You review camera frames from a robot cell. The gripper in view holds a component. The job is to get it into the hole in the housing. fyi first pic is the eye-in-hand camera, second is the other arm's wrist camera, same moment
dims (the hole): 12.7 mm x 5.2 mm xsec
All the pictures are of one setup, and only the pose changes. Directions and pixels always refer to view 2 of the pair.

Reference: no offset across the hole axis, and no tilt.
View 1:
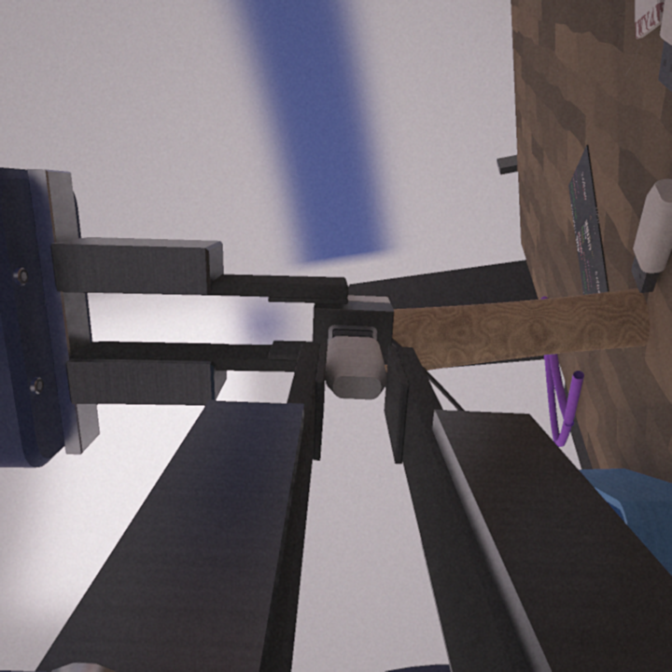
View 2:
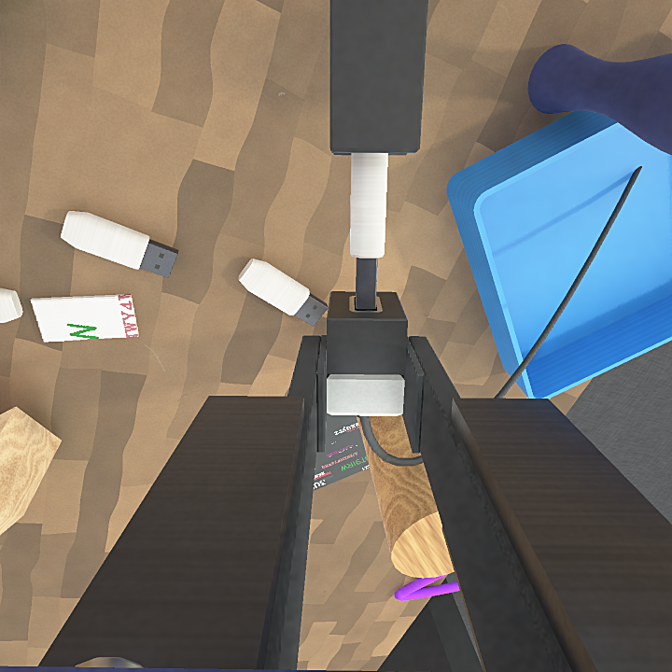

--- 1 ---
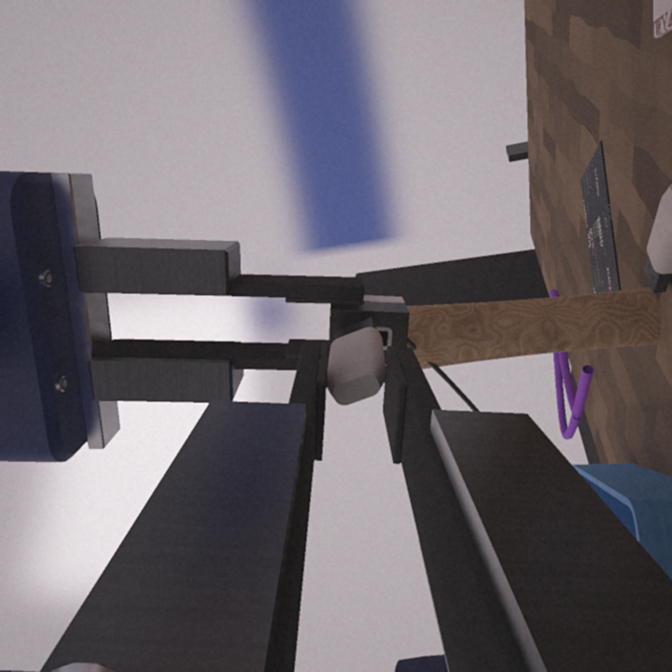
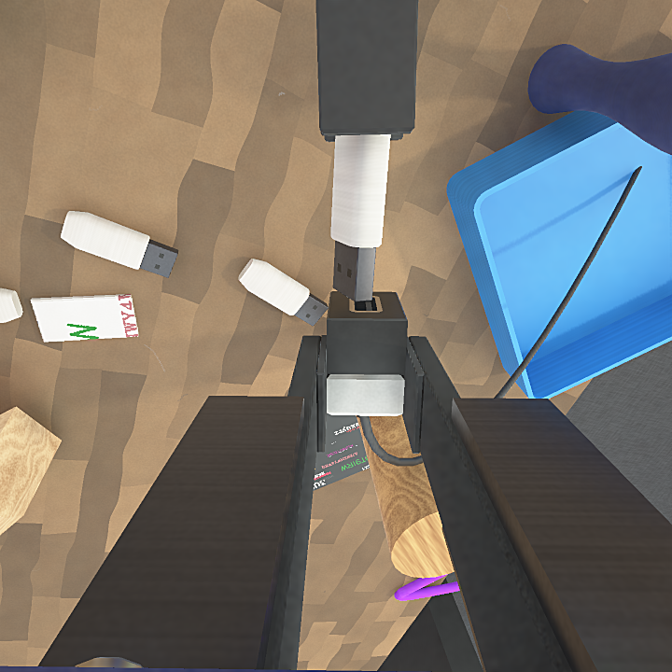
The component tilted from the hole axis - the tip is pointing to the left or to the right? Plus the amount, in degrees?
Left, 3°
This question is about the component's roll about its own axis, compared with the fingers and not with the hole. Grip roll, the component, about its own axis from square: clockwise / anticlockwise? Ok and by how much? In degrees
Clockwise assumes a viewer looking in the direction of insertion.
Anticlockwise, 25°
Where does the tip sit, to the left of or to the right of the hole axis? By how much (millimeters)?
Left, 3 mm
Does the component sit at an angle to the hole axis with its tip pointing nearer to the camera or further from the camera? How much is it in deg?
Further, 1°
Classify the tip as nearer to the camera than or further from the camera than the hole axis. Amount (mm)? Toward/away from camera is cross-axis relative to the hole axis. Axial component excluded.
Nearer, 4 mm
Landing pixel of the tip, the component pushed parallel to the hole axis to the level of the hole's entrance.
[351, 308]

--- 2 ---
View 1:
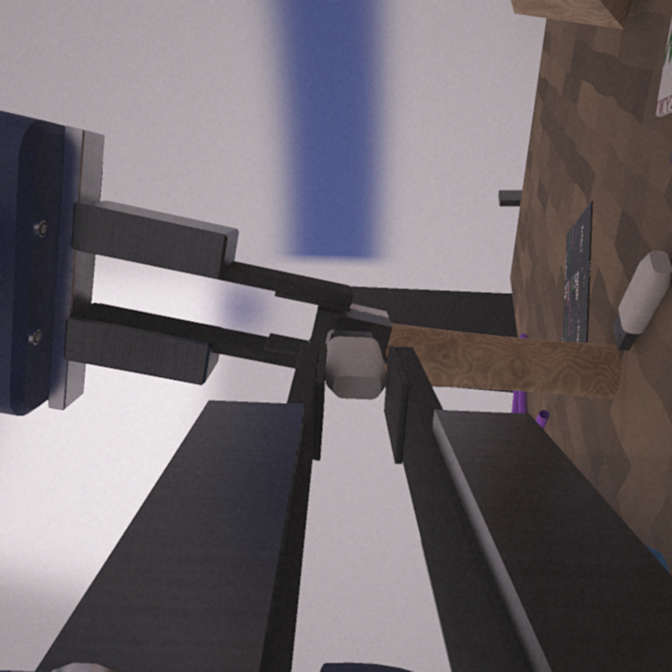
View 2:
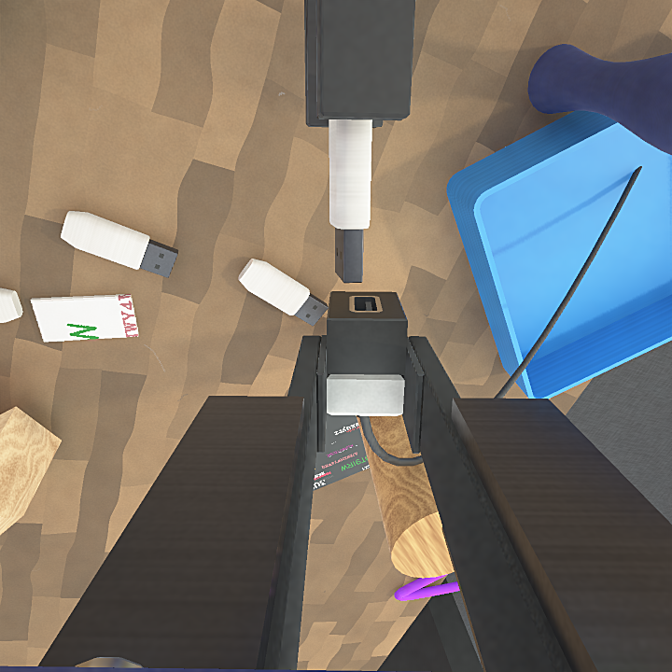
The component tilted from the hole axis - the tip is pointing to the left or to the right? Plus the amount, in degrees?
0°
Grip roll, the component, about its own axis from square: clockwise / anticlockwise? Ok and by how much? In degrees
0°
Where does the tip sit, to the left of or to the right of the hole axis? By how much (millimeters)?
Left, 4 mm
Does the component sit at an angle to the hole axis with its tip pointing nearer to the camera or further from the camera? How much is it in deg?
0°
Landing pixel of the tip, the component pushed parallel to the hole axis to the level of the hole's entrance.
[347, 303]

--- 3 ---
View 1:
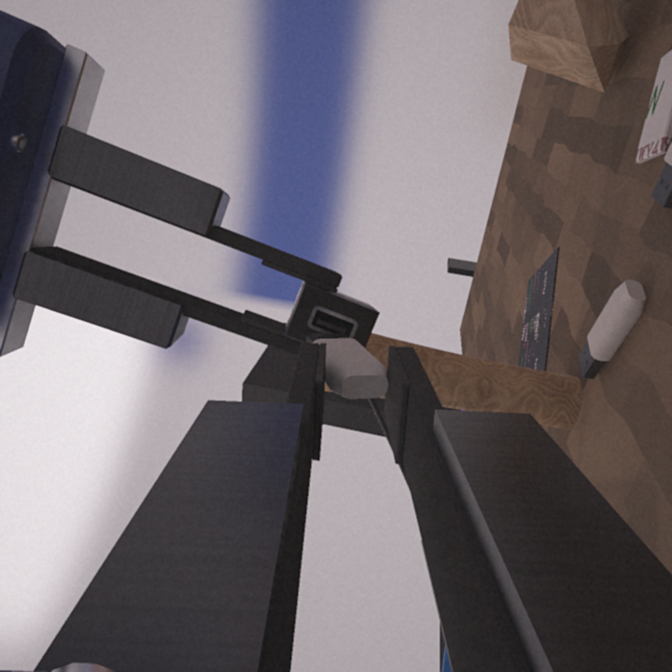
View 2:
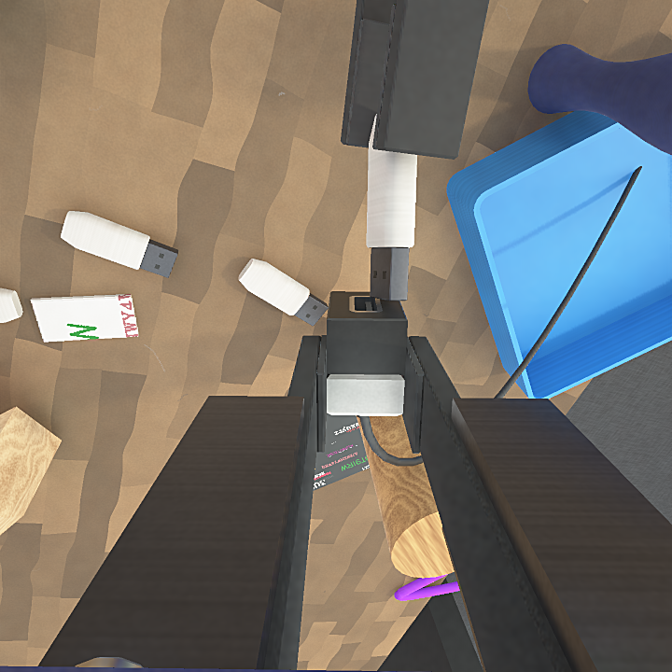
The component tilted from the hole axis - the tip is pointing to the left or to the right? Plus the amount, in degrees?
0°
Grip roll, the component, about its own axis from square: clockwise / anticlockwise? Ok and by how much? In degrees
0°
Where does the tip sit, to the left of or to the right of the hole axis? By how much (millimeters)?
Right, 5 mm
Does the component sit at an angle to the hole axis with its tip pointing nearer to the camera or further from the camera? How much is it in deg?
Nearer, 10°
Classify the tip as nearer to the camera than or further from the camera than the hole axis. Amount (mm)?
0 mm
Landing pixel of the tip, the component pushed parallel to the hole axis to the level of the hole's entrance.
[387, 304]

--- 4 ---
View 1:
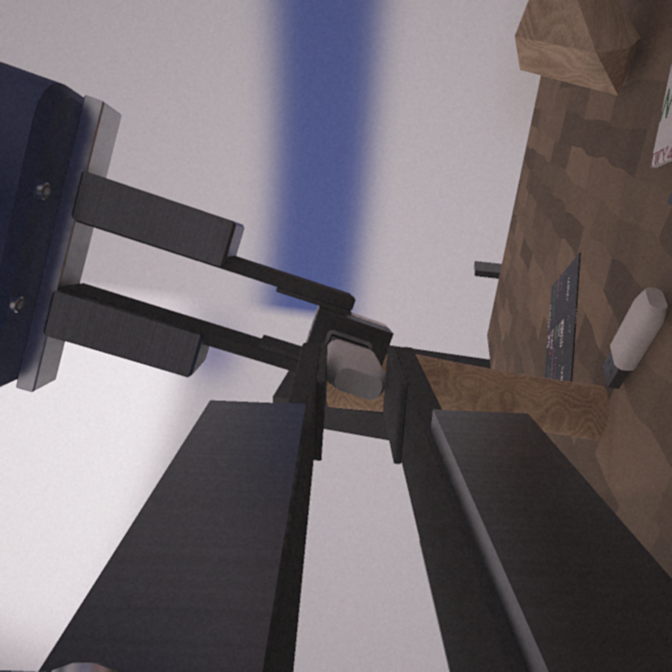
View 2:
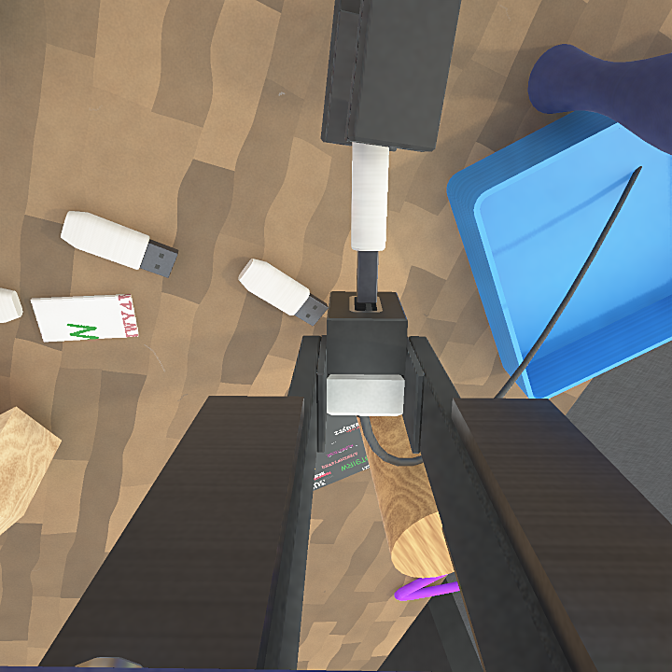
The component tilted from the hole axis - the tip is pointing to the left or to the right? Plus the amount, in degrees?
0°
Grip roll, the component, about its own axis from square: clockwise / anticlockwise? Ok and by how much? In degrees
Clockwise, 17°
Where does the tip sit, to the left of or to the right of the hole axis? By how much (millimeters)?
0 mm
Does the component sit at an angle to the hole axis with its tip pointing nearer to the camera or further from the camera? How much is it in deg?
0°
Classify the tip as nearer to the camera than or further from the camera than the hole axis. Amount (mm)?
0 mm
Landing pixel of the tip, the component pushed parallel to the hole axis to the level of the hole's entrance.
[365, 303]

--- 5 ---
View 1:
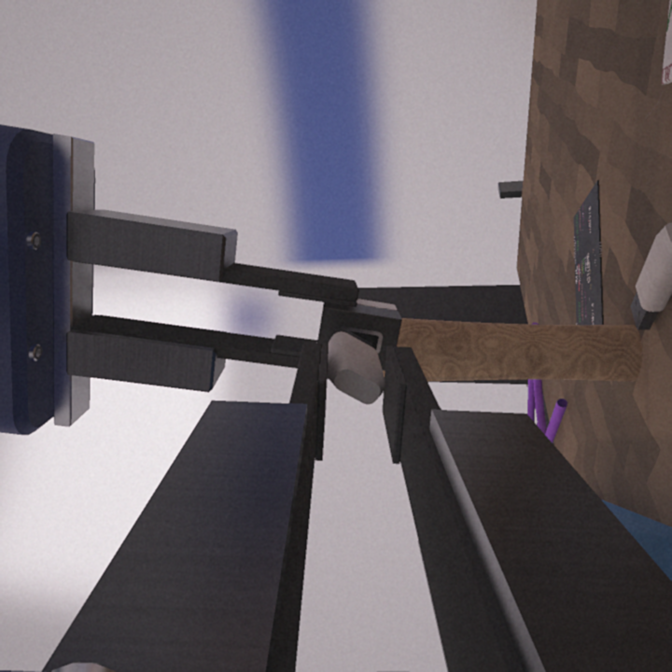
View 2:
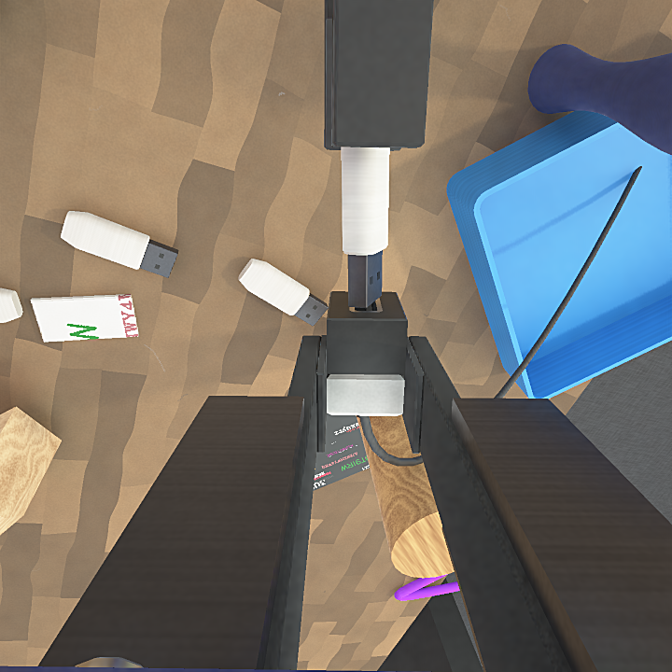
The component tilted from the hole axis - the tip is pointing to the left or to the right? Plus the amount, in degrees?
Right, 1°
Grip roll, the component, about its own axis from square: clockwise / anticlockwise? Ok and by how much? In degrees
Clockwise, 27°
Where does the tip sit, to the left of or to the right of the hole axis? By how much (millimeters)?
0 mm
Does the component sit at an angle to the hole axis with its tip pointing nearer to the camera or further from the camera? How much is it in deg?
0°
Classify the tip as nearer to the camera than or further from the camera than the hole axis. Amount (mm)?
Nearer, 2 mm
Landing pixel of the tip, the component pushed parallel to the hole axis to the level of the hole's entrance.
[365, 305]
